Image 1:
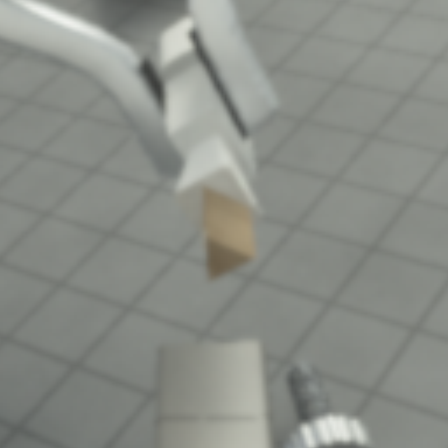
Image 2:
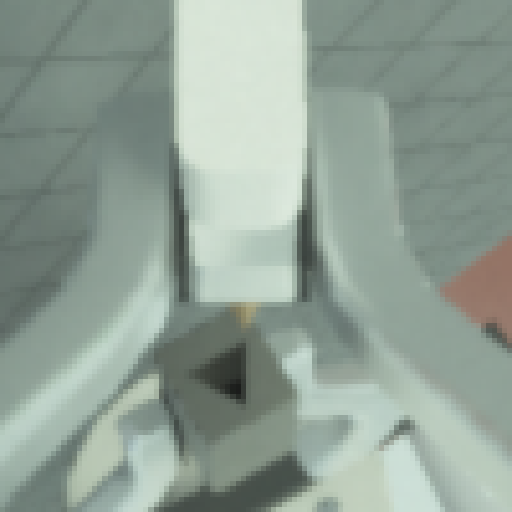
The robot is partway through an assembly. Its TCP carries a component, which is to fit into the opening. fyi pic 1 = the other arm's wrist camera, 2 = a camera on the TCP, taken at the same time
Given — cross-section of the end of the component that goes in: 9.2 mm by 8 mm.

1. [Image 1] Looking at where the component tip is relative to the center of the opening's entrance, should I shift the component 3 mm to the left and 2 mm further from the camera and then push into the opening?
No. Tilt the component's back end 2° to the right and 5° further from the camera, pivoting on its leading end. Turn it 30° anticlockwise, as seen from its back end. Then make that move, and slide it straight in.
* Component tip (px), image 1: (224, 259)
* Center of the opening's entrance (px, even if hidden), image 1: (212, 388)
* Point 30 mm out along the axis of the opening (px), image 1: (209, 269)
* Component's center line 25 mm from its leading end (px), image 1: (215, 173)
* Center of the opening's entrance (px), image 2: (225, 373)
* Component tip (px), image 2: (244, 287)
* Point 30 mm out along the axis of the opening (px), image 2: (219, 287)
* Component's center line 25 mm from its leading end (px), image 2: (242, 210)
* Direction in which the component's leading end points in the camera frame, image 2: [0.03, 0.37, 0.93]
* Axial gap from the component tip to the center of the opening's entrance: 30 mm
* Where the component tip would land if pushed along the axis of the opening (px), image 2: (246, 374)
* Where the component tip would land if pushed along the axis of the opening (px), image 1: (230, 378)
